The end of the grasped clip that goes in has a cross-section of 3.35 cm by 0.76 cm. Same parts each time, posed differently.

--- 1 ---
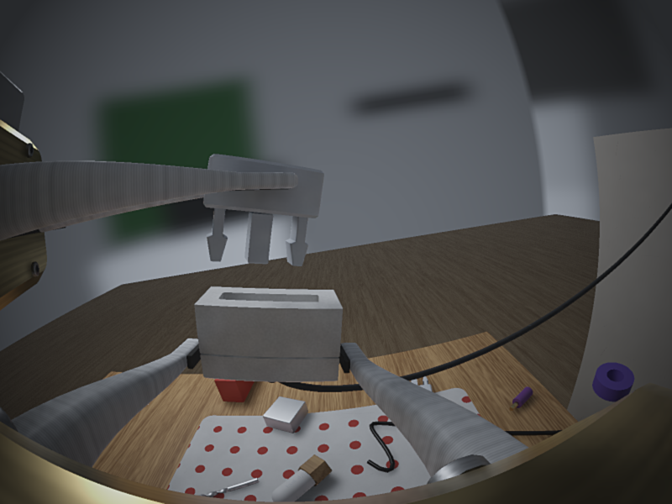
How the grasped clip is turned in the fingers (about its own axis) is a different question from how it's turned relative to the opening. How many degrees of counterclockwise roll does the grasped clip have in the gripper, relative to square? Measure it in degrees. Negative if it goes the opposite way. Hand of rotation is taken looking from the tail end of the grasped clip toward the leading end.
-11

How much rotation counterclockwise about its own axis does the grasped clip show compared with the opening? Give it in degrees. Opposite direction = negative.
+17

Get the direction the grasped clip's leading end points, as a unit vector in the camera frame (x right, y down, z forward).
[-0.14, 0.98, 0.13]

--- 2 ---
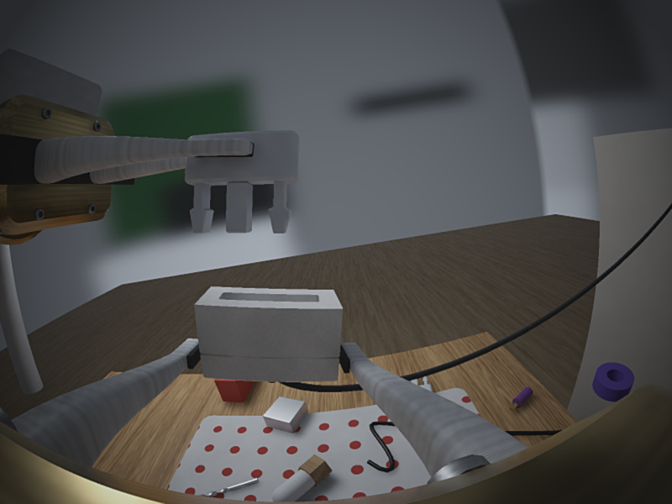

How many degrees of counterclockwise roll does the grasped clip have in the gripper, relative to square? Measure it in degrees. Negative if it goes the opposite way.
-1

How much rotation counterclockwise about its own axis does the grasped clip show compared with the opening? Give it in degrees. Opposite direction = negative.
-5

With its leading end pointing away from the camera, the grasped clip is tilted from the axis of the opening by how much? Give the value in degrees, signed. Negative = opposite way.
-3

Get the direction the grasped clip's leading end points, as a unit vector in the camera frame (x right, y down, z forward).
[-0.02, 0.99, 0.10]

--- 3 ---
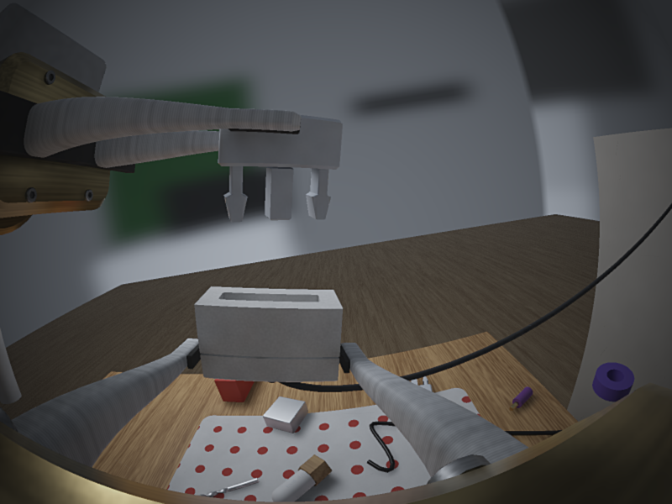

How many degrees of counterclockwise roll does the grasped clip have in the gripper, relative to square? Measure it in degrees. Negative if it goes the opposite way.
+17

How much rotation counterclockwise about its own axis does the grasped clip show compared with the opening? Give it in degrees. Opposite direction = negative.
+17

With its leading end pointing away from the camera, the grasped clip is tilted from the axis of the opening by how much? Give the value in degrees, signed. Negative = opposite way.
+9

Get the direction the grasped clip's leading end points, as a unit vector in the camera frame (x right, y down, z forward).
[-0.07, 0.95, 0.30]

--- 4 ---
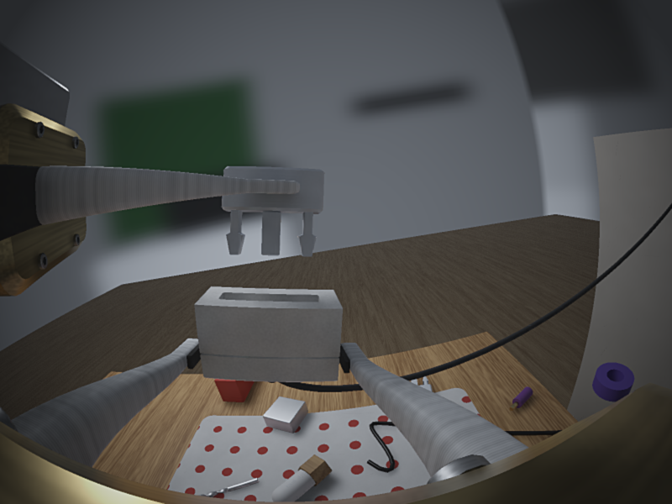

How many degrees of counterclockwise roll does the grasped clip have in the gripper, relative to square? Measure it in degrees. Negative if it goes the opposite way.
-19

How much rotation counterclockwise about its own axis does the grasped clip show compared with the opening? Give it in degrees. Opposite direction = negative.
+2

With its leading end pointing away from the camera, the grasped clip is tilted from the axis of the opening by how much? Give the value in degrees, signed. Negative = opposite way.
-6

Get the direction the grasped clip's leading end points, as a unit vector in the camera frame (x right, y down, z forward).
[-0.03, 1.00, 0.05]

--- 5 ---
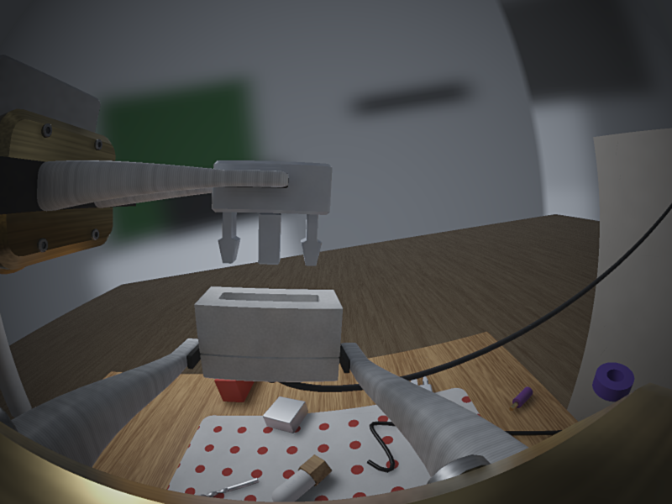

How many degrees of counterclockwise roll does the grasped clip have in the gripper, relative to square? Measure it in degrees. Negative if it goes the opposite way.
0

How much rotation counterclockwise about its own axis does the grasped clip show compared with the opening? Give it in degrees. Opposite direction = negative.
0

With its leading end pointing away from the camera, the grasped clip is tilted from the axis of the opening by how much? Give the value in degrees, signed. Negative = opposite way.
0

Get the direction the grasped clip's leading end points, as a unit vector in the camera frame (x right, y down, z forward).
[-0.05, 0.99, 0.15]

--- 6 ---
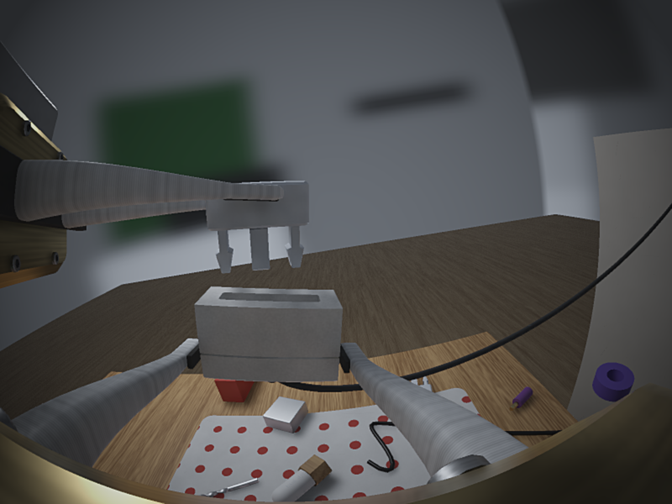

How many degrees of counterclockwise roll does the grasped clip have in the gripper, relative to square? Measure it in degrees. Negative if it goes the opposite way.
-16

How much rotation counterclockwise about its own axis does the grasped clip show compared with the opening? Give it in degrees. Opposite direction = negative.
+9

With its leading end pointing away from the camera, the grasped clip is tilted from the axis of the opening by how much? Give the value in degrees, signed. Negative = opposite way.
+7

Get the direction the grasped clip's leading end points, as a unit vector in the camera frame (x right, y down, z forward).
[-0.01, 0.96, 0.28]

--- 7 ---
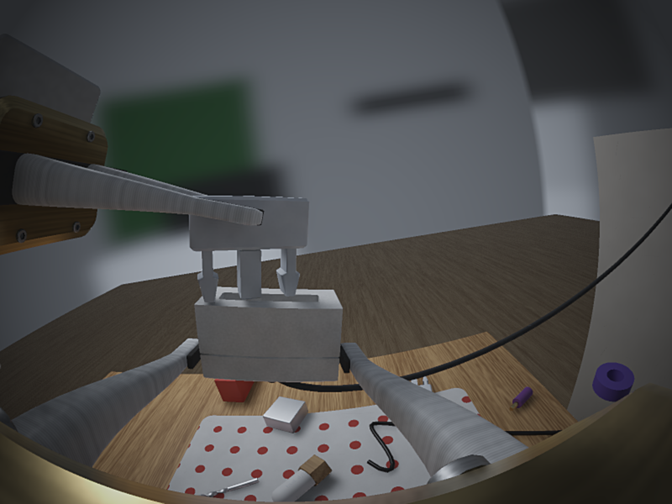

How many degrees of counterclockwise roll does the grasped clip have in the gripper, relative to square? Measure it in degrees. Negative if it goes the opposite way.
+19

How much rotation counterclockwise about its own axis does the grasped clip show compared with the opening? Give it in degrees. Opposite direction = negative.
+19

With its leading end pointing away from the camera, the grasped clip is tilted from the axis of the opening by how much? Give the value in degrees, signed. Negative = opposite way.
+2

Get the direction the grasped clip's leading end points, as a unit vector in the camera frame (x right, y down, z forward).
[-0.06, 0.98, 0.19]

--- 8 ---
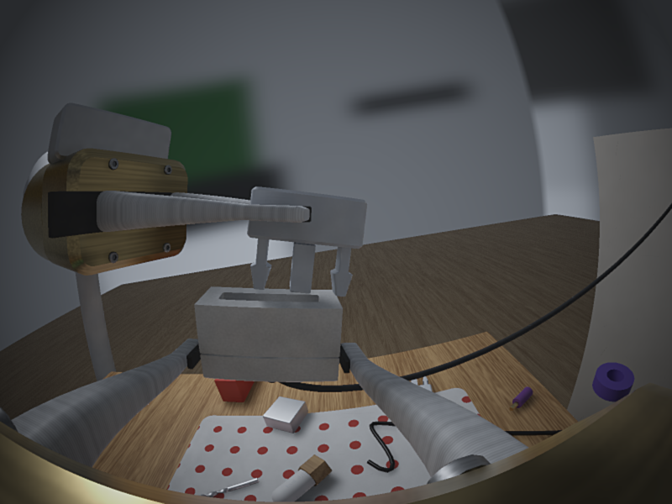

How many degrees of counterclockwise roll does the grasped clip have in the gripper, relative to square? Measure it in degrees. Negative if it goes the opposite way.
+24

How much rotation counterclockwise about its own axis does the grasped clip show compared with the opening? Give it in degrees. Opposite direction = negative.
+1

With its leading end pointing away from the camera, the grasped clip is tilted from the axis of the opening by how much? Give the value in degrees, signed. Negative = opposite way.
-3

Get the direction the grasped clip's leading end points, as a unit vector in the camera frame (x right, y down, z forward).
[-0.11, 0.99, 0.08]
